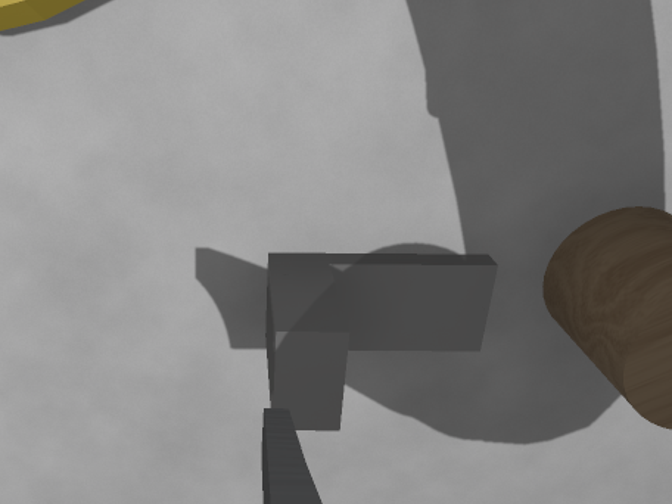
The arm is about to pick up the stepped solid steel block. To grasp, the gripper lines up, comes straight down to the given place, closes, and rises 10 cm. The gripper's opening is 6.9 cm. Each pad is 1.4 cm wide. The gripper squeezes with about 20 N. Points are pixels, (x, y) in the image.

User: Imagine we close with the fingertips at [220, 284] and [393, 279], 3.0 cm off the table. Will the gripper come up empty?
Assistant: No
